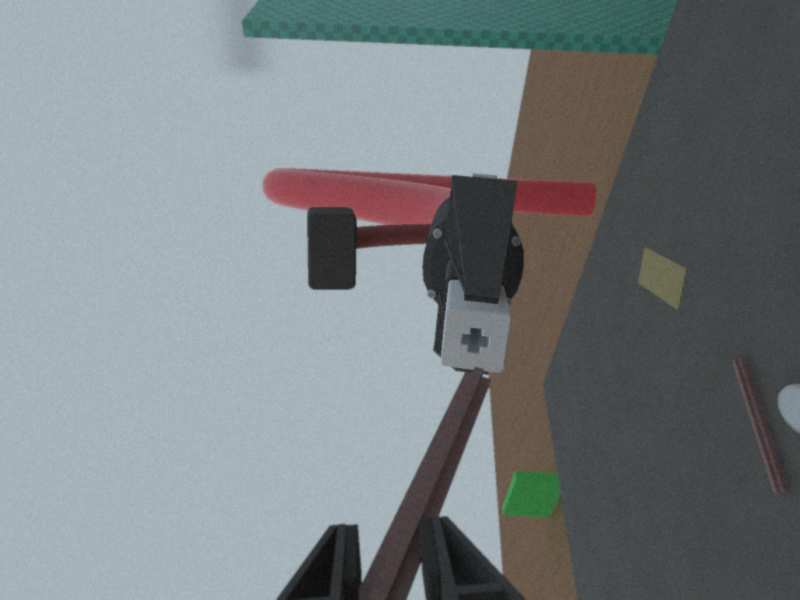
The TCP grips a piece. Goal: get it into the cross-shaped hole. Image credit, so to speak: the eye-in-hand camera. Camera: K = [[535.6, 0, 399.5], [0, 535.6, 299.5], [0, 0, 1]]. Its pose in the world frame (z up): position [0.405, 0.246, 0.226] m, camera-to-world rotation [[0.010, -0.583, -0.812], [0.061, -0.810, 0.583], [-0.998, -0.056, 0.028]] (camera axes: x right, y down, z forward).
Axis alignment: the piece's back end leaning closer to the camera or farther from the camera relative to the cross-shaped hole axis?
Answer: farther
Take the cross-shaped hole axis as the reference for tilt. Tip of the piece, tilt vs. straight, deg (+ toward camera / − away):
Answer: 3°
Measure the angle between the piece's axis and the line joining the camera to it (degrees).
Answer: 32°
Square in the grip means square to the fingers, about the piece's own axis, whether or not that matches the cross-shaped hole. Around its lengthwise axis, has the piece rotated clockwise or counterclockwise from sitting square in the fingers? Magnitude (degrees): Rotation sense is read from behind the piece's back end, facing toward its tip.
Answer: clockwise, 9°
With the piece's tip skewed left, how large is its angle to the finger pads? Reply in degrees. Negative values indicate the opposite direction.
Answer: -23
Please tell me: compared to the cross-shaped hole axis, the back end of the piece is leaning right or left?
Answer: left
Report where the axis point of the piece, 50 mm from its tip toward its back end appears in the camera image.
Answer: [432, 481]
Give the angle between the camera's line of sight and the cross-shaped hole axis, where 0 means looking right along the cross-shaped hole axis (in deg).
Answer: 22°
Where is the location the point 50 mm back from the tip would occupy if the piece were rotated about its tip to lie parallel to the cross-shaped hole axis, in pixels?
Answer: [482, 476]
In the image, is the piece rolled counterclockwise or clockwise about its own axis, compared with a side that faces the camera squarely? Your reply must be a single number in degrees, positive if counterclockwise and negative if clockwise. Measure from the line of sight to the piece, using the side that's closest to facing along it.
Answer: 10
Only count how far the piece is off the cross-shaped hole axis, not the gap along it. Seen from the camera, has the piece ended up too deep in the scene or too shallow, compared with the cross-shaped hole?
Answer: Too deep
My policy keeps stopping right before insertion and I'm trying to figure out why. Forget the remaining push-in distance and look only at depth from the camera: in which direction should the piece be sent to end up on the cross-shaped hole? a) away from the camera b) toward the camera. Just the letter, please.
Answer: b
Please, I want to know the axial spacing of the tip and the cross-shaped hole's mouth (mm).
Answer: 23.8 mm
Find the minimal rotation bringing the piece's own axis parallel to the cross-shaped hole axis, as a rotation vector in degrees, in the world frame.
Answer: [10, 8, 5]
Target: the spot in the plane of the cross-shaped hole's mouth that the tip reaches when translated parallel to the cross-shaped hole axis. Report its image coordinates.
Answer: [475, 349]
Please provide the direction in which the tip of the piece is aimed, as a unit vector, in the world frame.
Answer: [-0.50, 0.82, -0.29]
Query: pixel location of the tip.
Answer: [477, 379]
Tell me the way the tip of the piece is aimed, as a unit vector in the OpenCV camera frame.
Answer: [0.34, -0.36, 0.87]
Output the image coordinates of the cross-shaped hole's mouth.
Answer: [475, 340]
